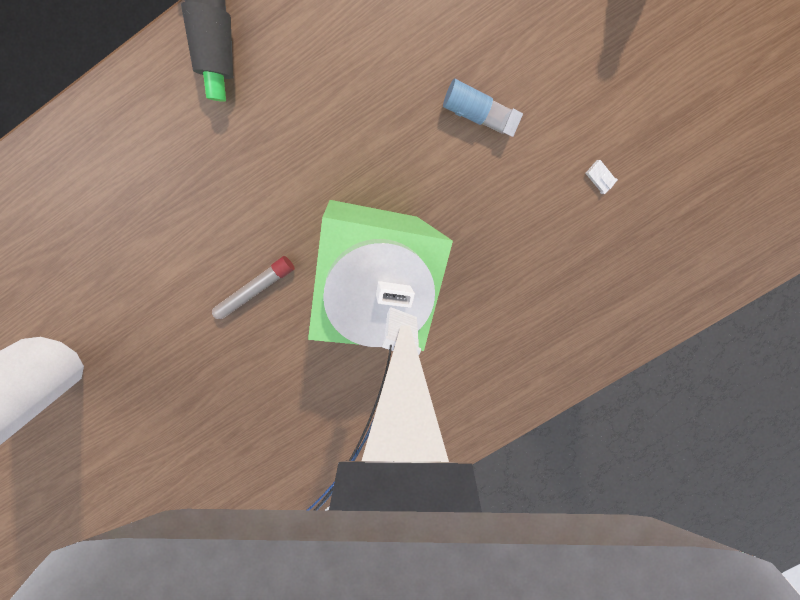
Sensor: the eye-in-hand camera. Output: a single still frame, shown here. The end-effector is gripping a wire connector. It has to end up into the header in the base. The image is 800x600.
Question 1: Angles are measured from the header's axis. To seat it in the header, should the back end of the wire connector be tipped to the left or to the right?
right

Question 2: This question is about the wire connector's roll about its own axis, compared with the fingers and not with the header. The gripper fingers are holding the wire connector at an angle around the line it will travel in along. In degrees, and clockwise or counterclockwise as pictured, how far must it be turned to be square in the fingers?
24 degrees, counterclockwise

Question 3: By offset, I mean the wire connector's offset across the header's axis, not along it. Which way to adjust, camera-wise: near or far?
Near.

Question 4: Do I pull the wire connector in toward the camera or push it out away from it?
Pull it in toward the camera, 2 mm.

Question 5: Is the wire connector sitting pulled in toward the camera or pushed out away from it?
Pushed out away from the camera, 2 mm.

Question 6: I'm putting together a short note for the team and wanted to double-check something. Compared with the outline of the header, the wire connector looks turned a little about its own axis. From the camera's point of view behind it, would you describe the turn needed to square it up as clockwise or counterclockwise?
Counterclockwise

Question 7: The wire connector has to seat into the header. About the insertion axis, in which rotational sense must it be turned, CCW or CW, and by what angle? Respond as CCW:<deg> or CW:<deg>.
CCW:11

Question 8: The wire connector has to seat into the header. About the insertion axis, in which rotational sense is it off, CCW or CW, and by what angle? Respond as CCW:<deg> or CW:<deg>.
CW:11
